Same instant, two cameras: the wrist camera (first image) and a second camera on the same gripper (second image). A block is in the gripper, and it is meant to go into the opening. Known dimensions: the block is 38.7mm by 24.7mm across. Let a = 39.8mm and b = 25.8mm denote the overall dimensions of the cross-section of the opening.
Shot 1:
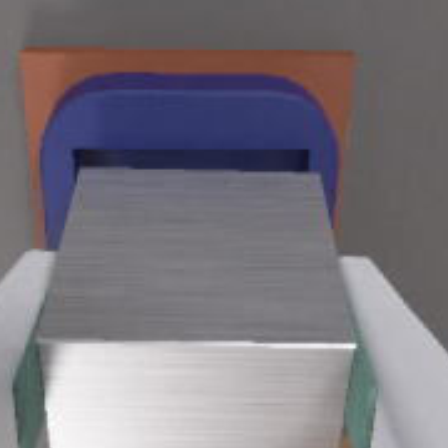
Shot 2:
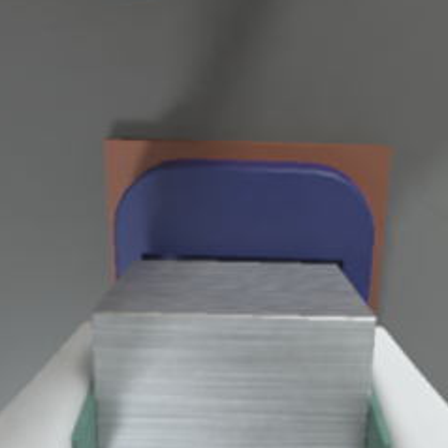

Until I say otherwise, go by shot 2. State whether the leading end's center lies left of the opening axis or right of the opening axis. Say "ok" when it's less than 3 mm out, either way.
ok
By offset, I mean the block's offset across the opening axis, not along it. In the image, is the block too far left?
Yes
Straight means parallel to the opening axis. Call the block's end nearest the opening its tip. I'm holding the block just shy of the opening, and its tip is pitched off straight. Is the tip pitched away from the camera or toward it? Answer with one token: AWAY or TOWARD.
AWAY
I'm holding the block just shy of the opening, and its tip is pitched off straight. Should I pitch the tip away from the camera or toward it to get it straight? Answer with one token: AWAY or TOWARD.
TOWARD
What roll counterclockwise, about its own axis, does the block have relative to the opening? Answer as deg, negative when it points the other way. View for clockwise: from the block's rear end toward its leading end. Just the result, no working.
0
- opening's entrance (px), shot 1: [191, 218]
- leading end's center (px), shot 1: [199, 233]
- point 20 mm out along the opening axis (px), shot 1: [195, 274]
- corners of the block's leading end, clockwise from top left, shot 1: [80, 166], [319, 172], [305, 294], [89, 290]
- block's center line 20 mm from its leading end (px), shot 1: [197, 304]
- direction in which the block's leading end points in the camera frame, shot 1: [-0.01, -0.60, 0.80]
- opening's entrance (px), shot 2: [241, 318]
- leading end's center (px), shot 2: [234, 324]
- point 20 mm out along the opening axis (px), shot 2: [236, 355]
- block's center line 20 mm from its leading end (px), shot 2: [233, 352]
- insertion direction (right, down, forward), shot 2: [0.03, -0.39, 0.92]
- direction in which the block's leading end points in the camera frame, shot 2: [-0.02, -0.30, 0.95]
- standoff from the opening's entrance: 4.9 mm
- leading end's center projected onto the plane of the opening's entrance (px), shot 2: [235, 315]
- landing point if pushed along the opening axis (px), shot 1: [198, 221]
